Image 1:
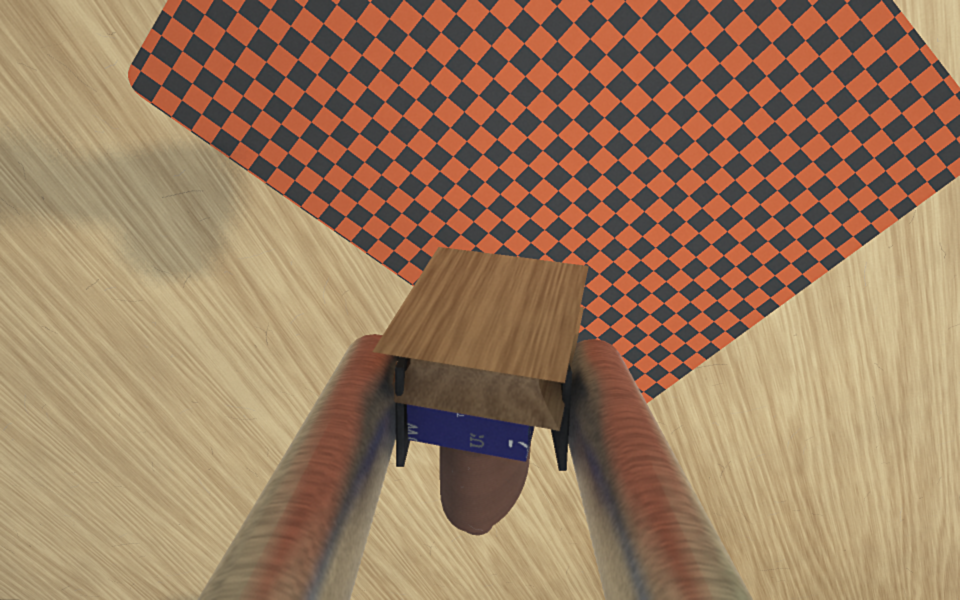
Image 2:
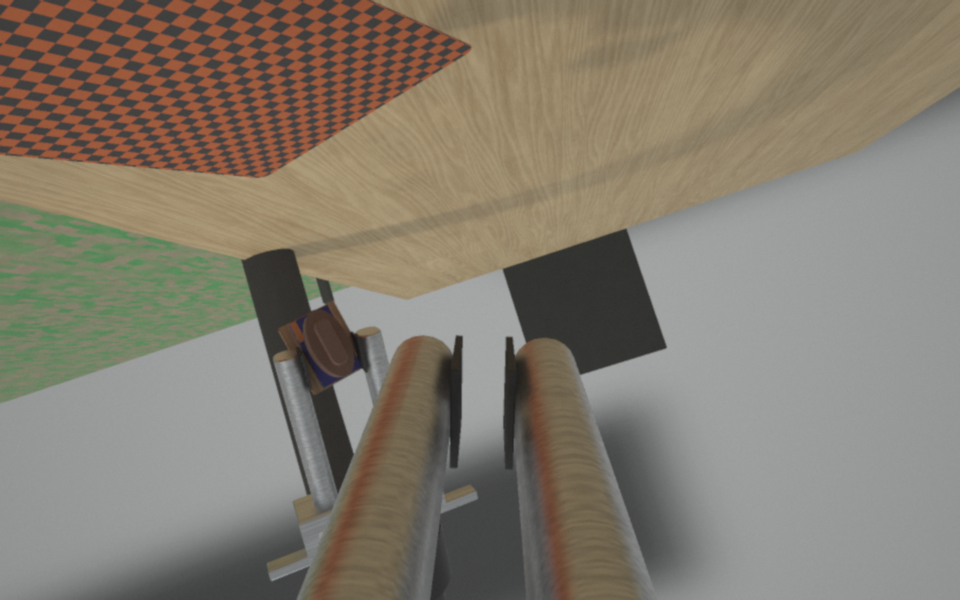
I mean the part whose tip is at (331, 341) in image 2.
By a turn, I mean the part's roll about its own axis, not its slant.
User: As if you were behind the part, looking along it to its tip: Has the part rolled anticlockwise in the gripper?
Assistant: No
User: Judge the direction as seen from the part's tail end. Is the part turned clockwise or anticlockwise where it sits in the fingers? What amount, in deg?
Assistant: 12° clockwise
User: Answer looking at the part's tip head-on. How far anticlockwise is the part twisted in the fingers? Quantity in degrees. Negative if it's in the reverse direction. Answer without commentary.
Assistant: 12
